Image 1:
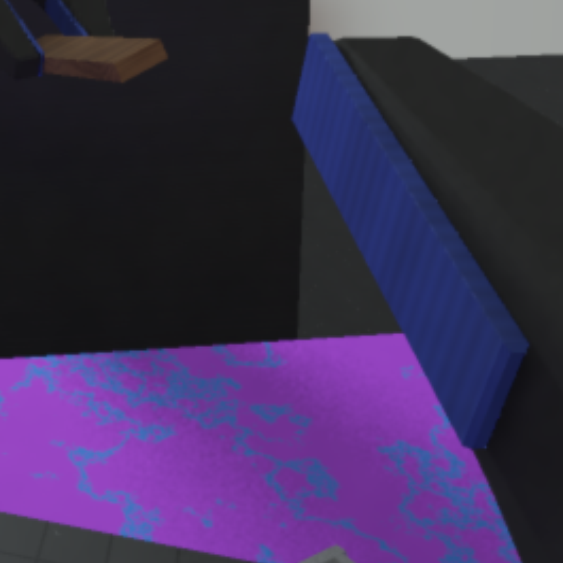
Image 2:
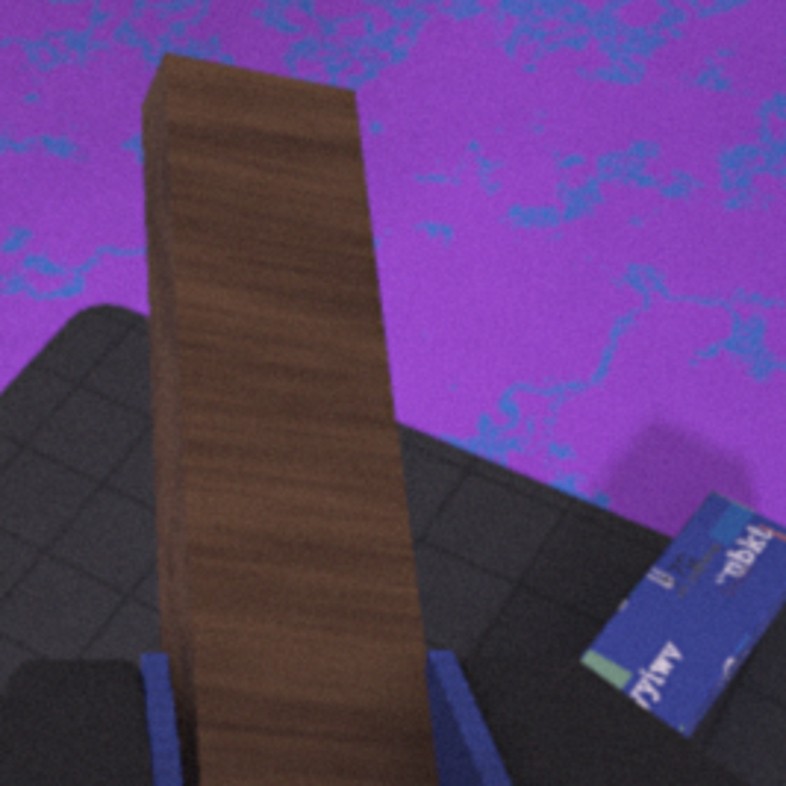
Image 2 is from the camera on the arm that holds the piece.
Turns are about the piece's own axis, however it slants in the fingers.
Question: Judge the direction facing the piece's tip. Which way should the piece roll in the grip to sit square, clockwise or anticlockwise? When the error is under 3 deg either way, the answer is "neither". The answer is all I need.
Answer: Clockwise
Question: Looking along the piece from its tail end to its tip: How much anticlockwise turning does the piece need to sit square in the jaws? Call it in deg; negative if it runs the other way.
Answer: 15
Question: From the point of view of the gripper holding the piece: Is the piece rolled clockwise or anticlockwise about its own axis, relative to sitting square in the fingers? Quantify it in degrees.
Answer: Clockwise, 15 deg
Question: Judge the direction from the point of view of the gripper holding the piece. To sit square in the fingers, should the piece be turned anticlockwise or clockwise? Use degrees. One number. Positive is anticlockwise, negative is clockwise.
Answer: 15
